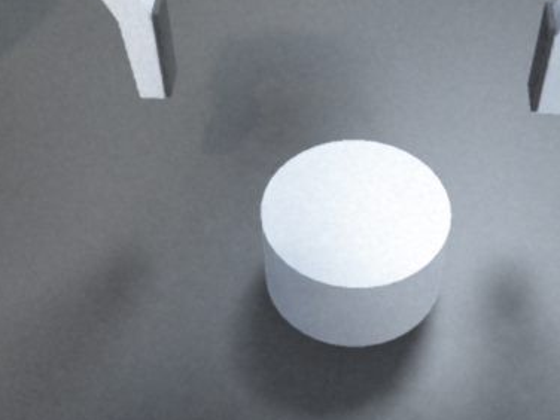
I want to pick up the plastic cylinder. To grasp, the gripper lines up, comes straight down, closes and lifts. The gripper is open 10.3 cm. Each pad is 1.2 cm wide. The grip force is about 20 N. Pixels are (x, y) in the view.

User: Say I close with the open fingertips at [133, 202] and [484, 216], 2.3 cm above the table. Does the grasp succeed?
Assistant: Yes
